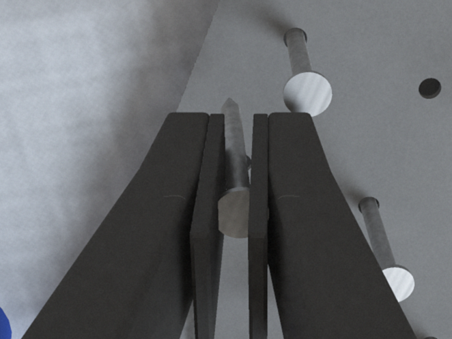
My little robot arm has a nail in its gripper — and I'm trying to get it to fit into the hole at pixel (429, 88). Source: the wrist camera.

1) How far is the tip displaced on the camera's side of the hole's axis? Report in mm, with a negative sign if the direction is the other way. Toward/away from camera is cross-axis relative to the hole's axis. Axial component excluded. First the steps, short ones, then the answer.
Tip at [229, 98], hole at [429, 88]
Gap along the axis ≈ 6.4 mm
Pushed straight in, it lands at [229, 86]
Its miss has a component of 58.0 px towards the camera
Scale that way ≈ 4.37 px/mm
Offset = 58.0 / 4.37 = 13.3 mm
So: 13.3
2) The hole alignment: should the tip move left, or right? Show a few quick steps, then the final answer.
Tip at [229, 98], hole at [429, 88]
Gap along the axis ≈ 6.4 mm
Pushed straight in, it lands at [229, 86]
Its miss has a component of 191.7 px left
Scale that way ≈ 4.81 px/mm
Offset = 191.7 / 4.81 = 39.9 mm
So: right
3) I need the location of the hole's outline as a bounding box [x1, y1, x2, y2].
[418, 77, 441, 98]
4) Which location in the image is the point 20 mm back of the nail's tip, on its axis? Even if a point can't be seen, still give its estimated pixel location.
[234, 144]
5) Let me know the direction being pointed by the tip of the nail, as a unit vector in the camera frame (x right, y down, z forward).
[-0.09, -0.38, 0.92]
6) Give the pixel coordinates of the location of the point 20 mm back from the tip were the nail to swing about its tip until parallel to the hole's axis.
[228, 145]
